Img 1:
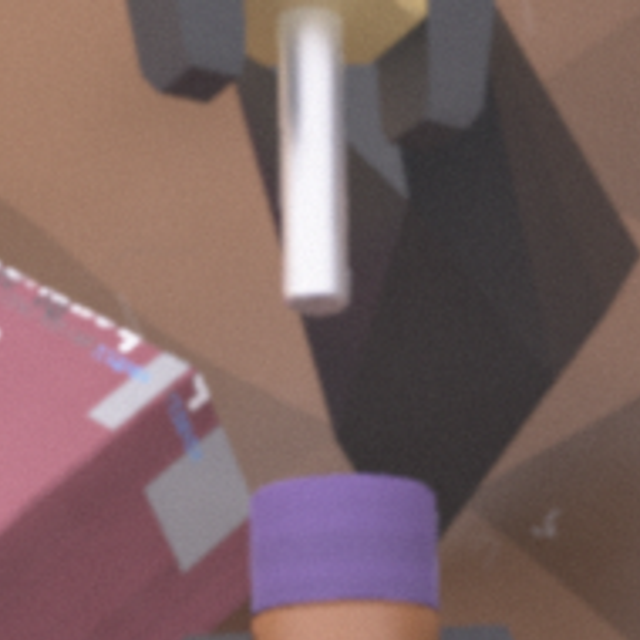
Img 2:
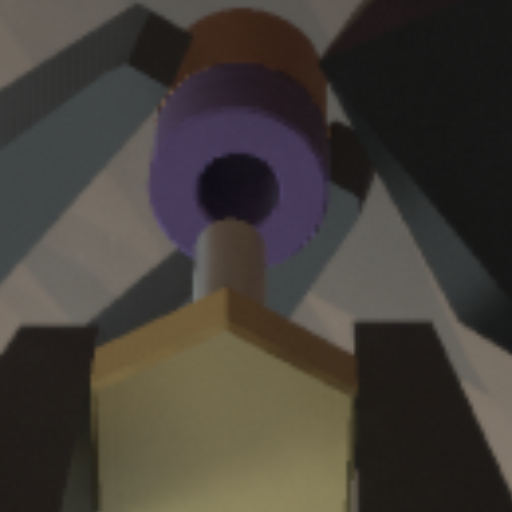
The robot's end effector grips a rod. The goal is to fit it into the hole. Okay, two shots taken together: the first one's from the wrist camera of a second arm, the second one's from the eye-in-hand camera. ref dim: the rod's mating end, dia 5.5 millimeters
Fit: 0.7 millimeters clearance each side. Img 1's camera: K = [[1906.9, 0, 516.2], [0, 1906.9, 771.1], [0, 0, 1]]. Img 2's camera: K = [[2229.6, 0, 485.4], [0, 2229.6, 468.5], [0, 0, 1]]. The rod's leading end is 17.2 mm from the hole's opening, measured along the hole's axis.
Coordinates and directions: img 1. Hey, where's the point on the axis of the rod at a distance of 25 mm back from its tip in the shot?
(310, 25)

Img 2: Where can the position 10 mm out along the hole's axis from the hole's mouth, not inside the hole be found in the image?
(236, 244)

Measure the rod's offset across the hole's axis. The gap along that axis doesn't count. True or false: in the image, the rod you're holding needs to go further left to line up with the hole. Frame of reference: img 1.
False

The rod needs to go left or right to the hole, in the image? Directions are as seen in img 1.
Right

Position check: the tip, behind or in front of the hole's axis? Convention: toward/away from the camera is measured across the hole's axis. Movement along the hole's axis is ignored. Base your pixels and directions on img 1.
behind

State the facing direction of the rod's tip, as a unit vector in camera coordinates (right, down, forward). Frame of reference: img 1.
[0.03, 1.00, -0.08]

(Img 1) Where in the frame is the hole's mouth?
(342, 495)

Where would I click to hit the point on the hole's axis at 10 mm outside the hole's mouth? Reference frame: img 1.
(338, 378)

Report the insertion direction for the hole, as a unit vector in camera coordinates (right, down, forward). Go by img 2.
[-0.07, -0.53, 0.84]

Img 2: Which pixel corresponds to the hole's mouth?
(238, 192)

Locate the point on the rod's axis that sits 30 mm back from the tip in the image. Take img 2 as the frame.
(224, 448)

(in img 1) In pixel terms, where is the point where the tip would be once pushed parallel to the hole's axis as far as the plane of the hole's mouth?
(322, 502)

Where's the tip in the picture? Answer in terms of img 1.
(316, 305)

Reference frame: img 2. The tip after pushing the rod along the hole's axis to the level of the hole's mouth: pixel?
(236, 158)

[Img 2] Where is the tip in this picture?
(230, 248)
